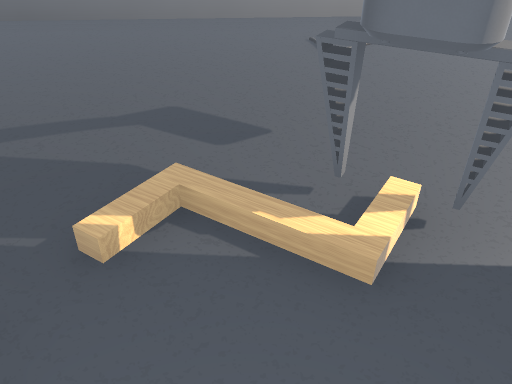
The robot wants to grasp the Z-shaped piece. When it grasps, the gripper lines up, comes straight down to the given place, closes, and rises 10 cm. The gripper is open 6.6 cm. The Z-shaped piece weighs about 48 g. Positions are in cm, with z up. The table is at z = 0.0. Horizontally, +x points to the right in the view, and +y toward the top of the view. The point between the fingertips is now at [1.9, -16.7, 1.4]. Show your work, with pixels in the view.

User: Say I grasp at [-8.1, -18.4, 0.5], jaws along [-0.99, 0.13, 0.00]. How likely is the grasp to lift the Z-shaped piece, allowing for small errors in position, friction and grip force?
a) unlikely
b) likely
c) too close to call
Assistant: Open fingertips: [172, 210] and [285, 220]
Their height above the table: 0.5 cm
Way in: a finger hits the Z-shaped piece at [168, 191].
Answer: a
